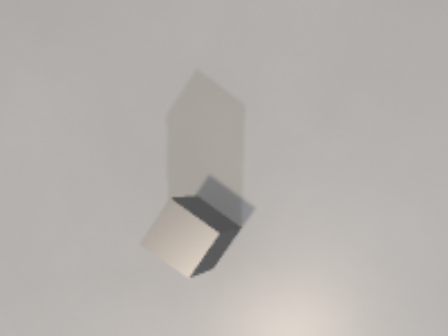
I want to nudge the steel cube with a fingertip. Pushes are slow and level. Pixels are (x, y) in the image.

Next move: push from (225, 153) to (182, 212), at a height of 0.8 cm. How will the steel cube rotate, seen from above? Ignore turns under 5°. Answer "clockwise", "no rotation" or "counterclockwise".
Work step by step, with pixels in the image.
In the image, it goes mostly down.
The center of mass is at (192, 235). Projected to the push's height, it's at (196, 234).
The push's line passes left of the center of mass.
Pushing down, left of the center of mass, turns it counterclockwise.
Answer: counterclockwise
